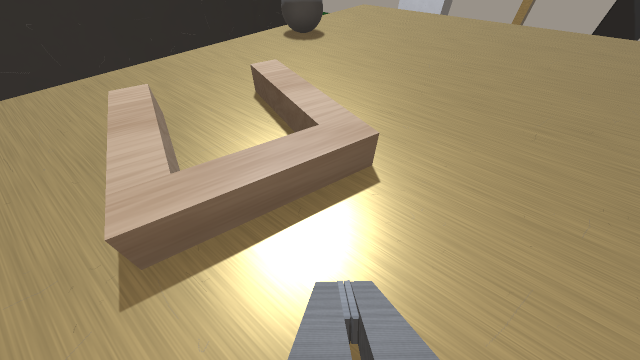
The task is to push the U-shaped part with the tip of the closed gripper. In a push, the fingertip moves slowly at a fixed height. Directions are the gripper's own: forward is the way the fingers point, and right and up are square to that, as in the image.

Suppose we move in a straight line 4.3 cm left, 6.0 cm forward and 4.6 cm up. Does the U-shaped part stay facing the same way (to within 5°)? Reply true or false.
true
